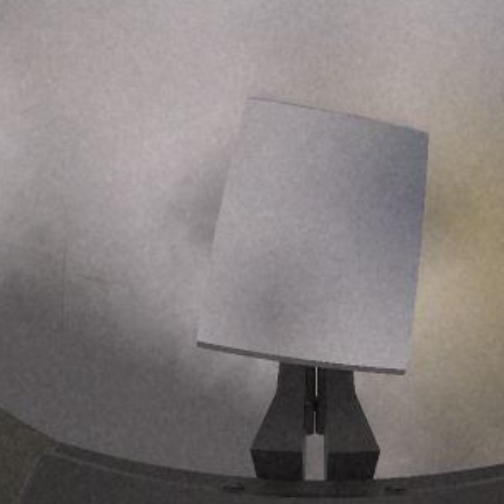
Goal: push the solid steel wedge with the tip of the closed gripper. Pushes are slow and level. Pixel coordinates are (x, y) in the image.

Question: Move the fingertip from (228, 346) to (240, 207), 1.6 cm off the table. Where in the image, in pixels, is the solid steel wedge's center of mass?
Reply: (316, 241)

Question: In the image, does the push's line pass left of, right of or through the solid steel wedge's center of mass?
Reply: Left of it

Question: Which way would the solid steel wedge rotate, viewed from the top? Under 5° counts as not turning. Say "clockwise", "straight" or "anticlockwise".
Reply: clockwise
